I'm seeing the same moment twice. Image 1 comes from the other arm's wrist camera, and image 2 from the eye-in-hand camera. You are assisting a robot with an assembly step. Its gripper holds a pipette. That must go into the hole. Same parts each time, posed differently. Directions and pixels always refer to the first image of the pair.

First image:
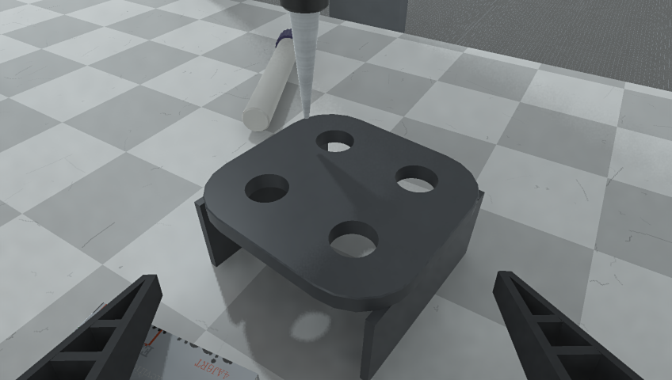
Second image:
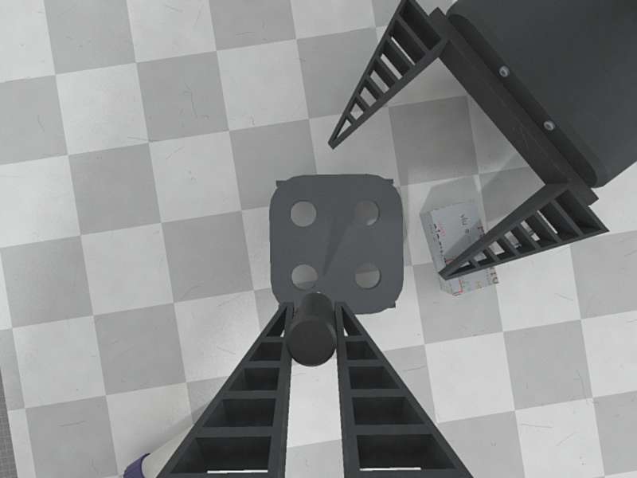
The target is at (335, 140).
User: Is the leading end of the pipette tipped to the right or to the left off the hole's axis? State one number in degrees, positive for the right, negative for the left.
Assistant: -1
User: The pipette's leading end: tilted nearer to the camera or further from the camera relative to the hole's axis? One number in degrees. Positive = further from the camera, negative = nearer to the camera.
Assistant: -2
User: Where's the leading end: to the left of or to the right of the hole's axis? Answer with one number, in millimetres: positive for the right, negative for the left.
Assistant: -10.5
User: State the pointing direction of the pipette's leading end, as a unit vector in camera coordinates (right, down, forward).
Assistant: [-0.03, 0.77, 0.63]

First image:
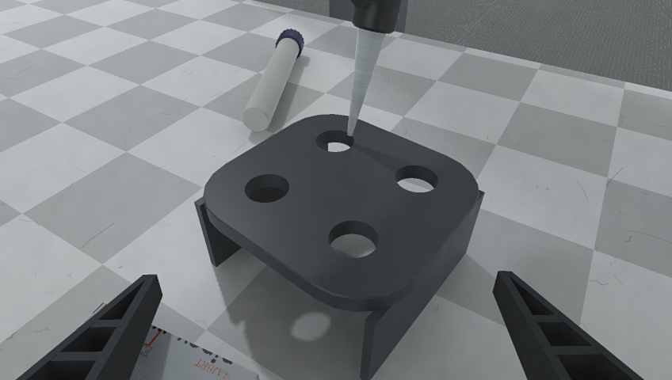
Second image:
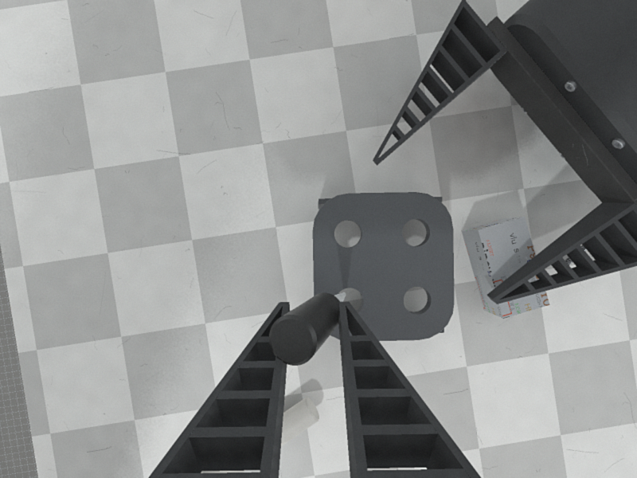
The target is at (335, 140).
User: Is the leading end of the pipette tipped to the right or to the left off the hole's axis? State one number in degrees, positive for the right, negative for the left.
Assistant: -10
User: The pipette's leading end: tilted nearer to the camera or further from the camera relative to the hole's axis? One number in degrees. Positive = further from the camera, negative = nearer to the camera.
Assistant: -13
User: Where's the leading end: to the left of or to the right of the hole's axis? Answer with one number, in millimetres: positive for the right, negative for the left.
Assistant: 5.5
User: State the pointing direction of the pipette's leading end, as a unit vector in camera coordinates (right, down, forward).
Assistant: [-0.19, 0.86, 0.47]

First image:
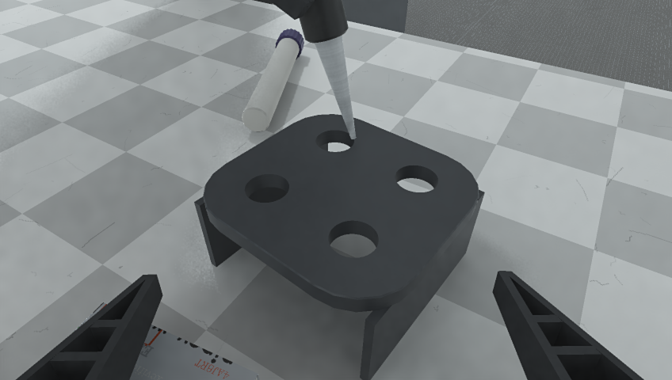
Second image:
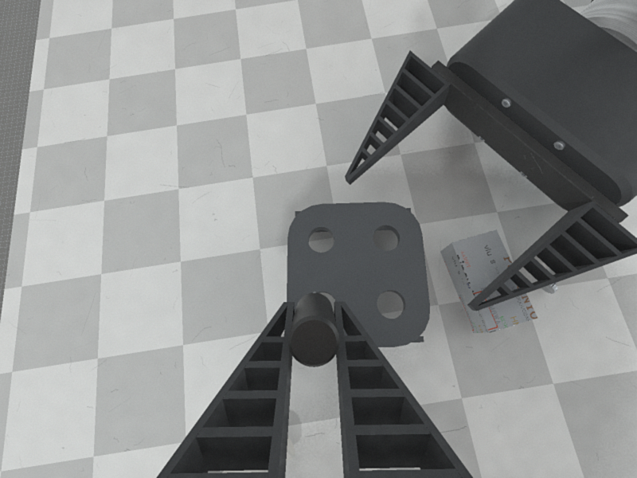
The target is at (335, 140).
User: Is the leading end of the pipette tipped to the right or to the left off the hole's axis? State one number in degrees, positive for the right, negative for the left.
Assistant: 15
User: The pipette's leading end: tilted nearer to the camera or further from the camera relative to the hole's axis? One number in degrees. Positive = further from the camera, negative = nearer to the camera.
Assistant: -8
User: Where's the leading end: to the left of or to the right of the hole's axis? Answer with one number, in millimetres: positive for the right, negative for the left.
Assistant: 7.0
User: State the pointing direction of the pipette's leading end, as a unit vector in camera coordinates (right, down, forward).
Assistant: [0.25, 0.82, 0.52]

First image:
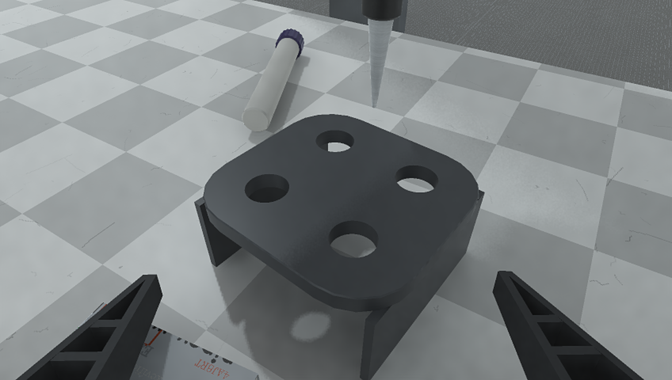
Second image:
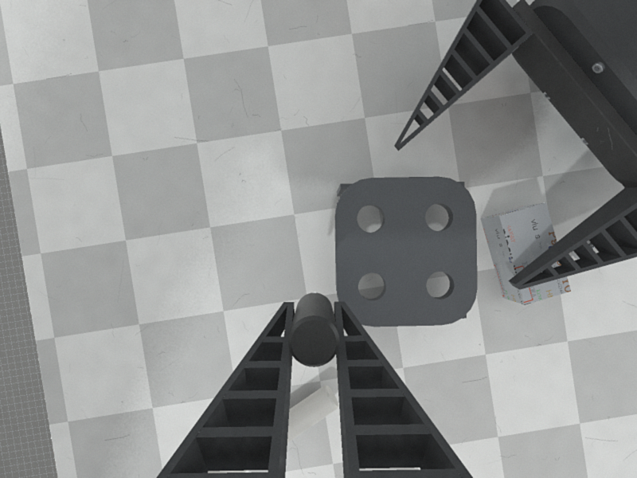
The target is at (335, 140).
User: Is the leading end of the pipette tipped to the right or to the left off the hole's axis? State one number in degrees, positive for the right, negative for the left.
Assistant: 0
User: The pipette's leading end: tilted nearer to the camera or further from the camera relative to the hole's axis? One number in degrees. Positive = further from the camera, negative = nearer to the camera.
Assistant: 0
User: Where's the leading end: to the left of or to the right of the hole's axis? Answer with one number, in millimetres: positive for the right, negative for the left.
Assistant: 15.2
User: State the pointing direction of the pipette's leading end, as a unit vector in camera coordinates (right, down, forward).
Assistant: [-0.01, 0.76, 0.65]
